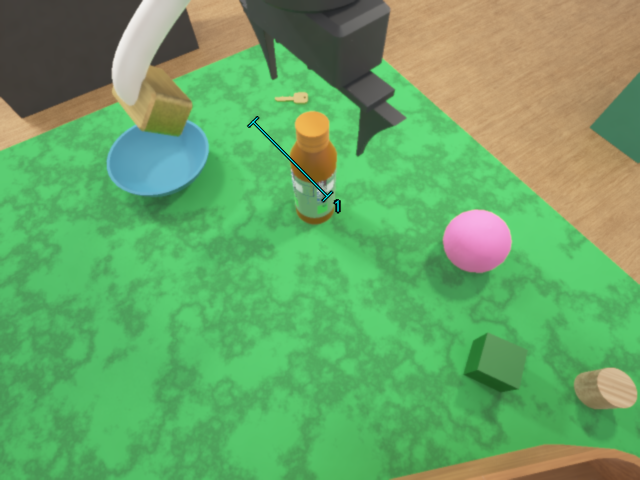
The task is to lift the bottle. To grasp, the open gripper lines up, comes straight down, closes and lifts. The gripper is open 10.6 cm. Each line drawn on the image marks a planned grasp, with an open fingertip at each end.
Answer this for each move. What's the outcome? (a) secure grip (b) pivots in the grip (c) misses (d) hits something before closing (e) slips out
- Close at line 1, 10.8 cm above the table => c
